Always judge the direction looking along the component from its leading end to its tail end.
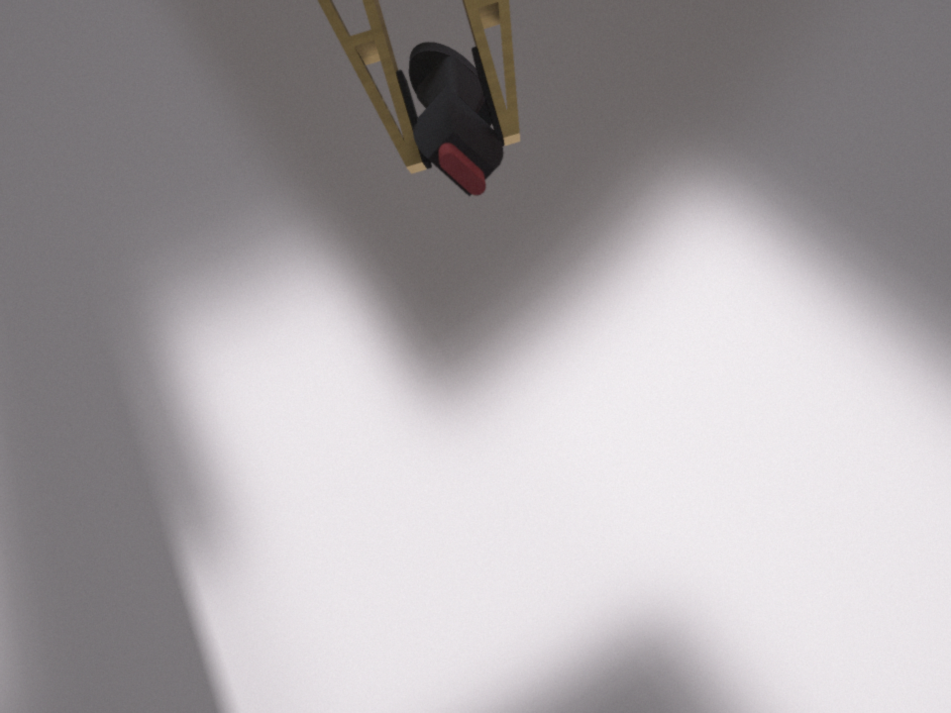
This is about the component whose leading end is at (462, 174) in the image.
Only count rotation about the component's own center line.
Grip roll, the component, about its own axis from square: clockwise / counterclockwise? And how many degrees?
31° counterclockwise
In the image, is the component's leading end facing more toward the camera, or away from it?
toward
